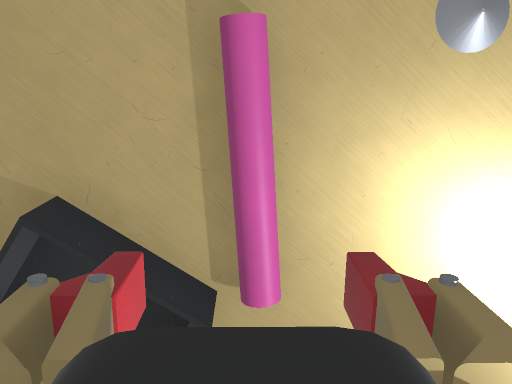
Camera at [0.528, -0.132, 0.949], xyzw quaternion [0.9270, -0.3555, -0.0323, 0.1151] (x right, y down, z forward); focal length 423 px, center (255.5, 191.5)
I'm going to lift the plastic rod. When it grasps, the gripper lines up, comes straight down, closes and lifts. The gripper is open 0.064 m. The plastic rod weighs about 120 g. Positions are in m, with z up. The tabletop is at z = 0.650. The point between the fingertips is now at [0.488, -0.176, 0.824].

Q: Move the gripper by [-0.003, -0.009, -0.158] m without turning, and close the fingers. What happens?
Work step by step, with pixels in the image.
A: Open fingertips: [204, 190] and [297, 190]
Their height above the table: 0.016 m
Way in: clear.
The fingers overlap it by 0.014 m from their tips.
Width at the pads: 0.030 m
Once gripped, the pads press on it about 5° from head-on.
Weight: about 120 g
Center of mass: [252, 168], 0.015 m horizontally from the middle of where it's gripped
The pads can hold that.
Answer: It's held firmly, and lifts cleanly.

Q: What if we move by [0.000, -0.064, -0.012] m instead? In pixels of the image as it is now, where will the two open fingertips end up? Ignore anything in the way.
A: [274, 381] and [443, 380]

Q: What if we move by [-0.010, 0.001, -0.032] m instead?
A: [144, 258] and [306, 259]

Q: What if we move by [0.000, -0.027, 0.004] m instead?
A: [202, 343] and [400, 342]
